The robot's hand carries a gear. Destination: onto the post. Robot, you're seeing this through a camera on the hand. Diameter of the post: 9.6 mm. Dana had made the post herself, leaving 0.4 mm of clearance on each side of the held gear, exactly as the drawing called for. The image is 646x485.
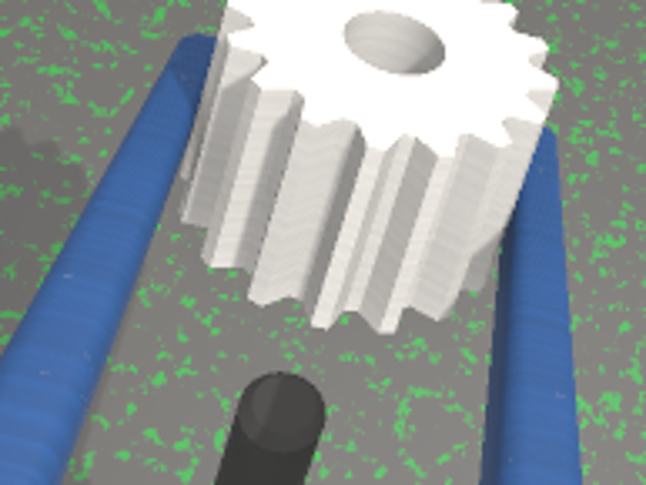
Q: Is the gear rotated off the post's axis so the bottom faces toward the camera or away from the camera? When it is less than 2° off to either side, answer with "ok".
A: Toward
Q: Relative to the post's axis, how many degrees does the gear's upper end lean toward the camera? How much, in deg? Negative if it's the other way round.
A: -10
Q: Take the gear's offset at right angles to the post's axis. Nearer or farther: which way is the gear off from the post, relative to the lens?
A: Farther
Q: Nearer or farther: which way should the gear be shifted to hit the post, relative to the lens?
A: Nearer
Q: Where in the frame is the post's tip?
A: [284, 404]
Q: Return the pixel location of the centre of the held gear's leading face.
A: [341, 210]
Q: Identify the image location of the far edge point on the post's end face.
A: [293, 376]
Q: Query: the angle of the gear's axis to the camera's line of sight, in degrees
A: 51°
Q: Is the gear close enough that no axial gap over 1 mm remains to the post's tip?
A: No
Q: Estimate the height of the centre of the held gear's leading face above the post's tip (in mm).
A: 26.1 mm
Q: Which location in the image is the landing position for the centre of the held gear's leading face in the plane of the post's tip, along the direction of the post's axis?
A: [290, 367]
